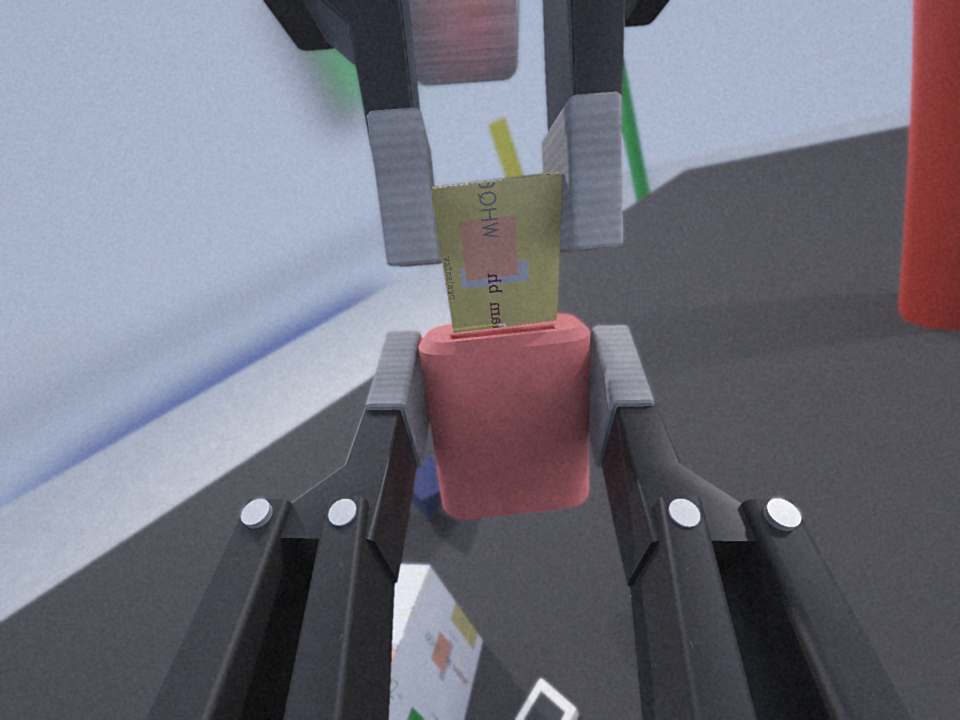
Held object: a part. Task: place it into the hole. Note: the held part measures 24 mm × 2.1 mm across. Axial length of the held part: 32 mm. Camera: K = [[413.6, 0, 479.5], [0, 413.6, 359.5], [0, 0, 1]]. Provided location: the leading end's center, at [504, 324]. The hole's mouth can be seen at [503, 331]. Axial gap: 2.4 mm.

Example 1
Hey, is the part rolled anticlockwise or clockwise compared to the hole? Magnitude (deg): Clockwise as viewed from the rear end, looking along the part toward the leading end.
0°

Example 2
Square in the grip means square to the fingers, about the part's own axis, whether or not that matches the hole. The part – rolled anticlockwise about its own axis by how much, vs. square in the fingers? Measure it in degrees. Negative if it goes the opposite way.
0

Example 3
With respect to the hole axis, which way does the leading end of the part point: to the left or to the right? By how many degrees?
0°

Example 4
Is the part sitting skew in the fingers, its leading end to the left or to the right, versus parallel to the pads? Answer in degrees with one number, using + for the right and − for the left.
+2

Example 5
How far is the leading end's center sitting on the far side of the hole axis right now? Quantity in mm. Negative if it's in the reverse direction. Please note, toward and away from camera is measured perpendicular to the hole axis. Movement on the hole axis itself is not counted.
-3

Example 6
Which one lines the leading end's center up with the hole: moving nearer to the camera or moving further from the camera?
further

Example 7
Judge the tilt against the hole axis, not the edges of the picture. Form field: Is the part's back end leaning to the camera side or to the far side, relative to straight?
The back end leans 17° to the camera side.

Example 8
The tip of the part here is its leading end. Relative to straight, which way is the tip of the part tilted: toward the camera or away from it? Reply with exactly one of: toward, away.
away
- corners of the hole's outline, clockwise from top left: [450, 335], [553, 324], [556, 328], [450, 339]
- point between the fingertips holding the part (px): [499, 257]
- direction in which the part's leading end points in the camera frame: [0.09, 0.77, 0.63]
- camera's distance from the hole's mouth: 9.9 cm
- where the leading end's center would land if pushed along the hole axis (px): [505, 334]
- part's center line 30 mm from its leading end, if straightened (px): [494, 184]
